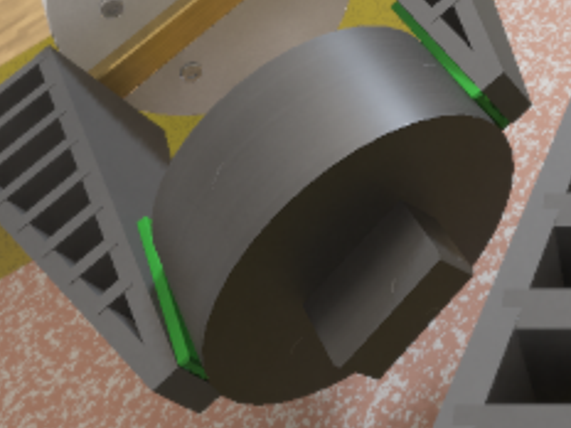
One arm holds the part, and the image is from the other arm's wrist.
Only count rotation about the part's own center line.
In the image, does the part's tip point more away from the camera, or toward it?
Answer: Toward

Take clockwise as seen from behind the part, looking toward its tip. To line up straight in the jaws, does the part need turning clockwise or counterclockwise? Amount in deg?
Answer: Counterclockwise, 7°

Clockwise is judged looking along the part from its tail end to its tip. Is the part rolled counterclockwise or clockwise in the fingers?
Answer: Clockwise
